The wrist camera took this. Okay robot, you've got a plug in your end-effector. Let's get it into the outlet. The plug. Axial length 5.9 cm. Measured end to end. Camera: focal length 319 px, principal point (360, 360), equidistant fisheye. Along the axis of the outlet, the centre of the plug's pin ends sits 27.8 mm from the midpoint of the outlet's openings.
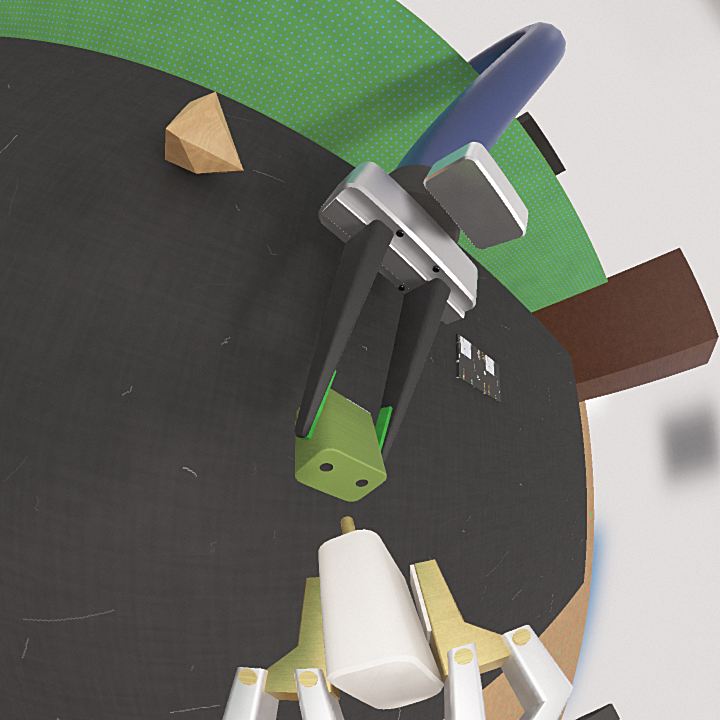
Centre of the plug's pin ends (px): (357, 537)
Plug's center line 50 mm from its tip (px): (385, 658)
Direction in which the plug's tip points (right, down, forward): [-0.14, -0.17, 0.98]
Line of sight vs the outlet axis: 52.1°
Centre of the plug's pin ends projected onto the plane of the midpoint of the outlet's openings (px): (348, 479)
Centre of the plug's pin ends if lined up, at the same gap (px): (353, 535)
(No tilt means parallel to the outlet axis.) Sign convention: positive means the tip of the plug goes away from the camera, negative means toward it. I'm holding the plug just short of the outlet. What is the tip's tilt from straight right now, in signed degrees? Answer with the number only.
21.3
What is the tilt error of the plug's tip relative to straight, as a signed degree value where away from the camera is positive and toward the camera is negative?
+21.3°
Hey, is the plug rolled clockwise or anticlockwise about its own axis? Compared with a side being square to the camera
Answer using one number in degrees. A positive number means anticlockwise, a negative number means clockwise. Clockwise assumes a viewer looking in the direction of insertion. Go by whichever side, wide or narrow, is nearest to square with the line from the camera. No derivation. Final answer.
15.2
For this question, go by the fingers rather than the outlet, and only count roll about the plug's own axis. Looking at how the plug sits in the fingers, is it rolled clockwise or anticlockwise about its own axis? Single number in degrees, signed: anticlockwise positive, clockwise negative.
16.1
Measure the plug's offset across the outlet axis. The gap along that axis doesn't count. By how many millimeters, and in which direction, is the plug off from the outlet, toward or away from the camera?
2.7 mm away from the camera
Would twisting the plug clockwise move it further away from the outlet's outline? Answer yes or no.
Yes
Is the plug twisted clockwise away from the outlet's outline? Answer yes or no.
Yes
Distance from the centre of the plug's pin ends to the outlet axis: 3.0 mm
